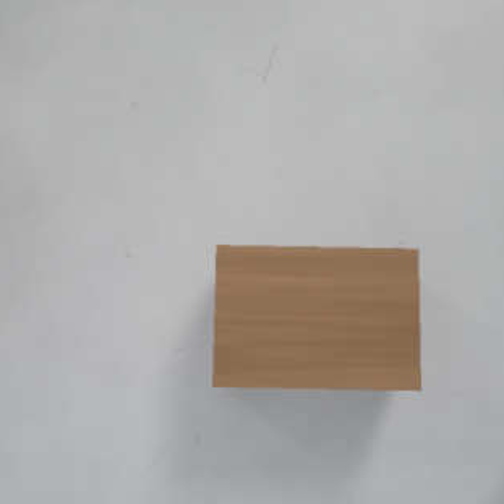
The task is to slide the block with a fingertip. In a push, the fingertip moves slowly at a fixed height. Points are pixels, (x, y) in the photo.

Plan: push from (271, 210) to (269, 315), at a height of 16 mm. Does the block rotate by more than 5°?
Yes
